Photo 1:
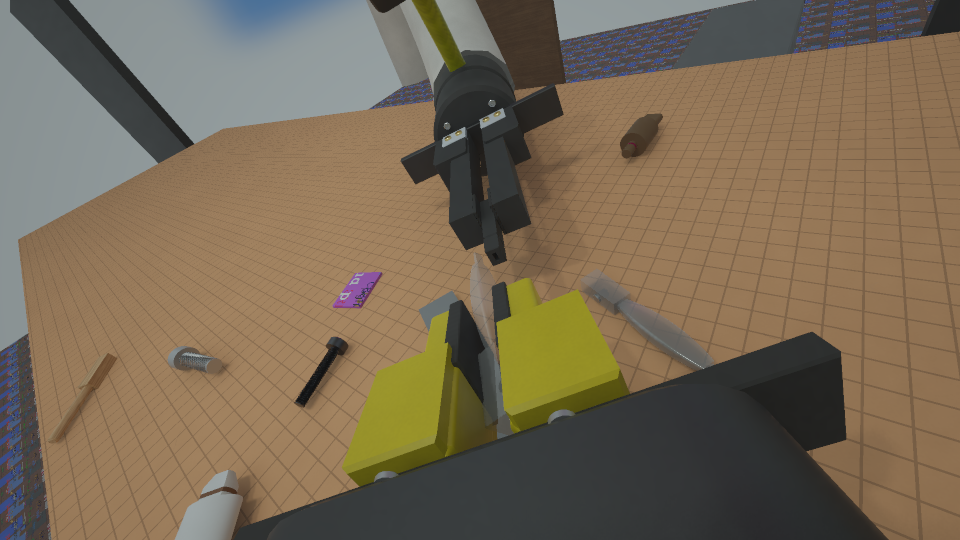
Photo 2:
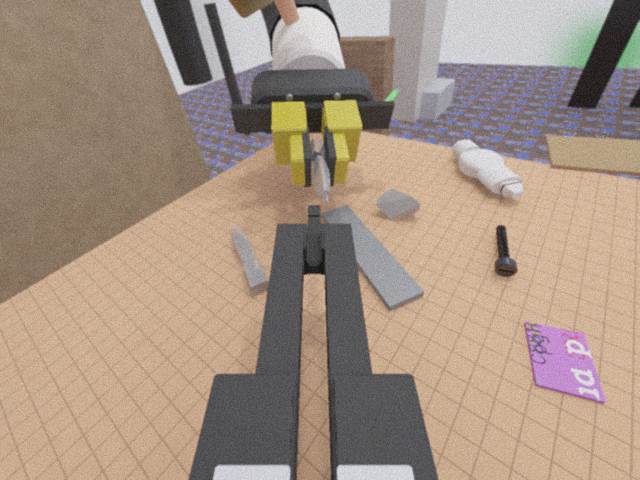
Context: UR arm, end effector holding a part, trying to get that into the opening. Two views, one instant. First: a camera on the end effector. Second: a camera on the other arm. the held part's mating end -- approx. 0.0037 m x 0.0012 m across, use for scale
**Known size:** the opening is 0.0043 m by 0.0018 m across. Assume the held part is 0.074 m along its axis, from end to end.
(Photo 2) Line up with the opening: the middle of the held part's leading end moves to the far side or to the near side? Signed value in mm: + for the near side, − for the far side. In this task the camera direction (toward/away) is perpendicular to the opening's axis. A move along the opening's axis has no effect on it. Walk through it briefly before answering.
Photo 2: tip at [325, 203], opening at [314, 211]
Photo 1: tip at [477, 254], opening at [496, 256]
Let g be the gap along the axis, d the offset away from photo 2's camera, and s the offset to the right in photo 2
s ≈ 6.5 mm
In photo 2 it looks 4.2 mm out along the axis: 0.61 g - 0.79 d + 0.03 s = 4.2
In photo 1 it looks -1.9 mm out along the axis: 0.62 g + 0.75 d + 0.21 s = -1.9
Solving: g = 0.4 mm, d = -4.7 mm
So: -4.7
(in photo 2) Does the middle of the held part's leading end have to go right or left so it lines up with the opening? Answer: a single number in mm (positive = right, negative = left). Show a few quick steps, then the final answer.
Tip at [325, 203], opening at [314, 211]
Gap along the axis ≈ 0.5 mm
Pushed straight in, it lands at [325, 204]
Its miss has a component of 11.8 px right
Scale that way ≈ 1.83 px/mm
Offset = 11.8 / 1.83 = 6.4 mm
So: -6.4
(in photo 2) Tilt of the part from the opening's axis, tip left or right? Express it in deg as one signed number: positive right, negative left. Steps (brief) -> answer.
Tip at [325, 203]
50 mm back along its center line: [318, 160]
If it were straight, that would be at [323, 159]
The difference has a component of 5.7 px left
At about 1.5 px/mm, that's 5.7 / 1.5 = 3.8 mm
Its rear end leans asin(3.8 / 50) = 4° that way, so its tip points right
So: 4
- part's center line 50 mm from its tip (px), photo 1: [496, 351]
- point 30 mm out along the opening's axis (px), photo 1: [502, 308]
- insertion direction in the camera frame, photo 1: [-0.05, -0.65, 0.76]
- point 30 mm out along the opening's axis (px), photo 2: [314, 182]
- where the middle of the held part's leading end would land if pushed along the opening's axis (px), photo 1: [477, 254]
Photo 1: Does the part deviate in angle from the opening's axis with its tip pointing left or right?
left
